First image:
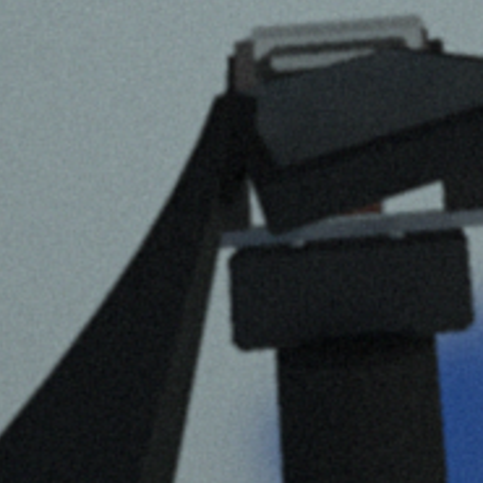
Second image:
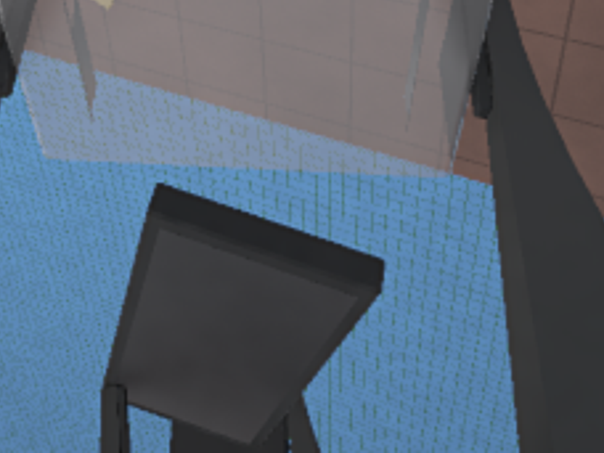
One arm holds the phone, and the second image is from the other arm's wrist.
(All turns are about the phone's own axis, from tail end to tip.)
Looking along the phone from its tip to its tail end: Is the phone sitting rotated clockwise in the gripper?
yes

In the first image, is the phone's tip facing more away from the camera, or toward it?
away

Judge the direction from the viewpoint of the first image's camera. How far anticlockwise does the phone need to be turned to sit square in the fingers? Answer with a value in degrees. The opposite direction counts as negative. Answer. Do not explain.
-18

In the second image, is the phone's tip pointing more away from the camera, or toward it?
toward

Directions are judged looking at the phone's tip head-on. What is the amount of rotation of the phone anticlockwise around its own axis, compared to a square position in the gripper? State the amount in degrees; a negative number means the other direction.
-18
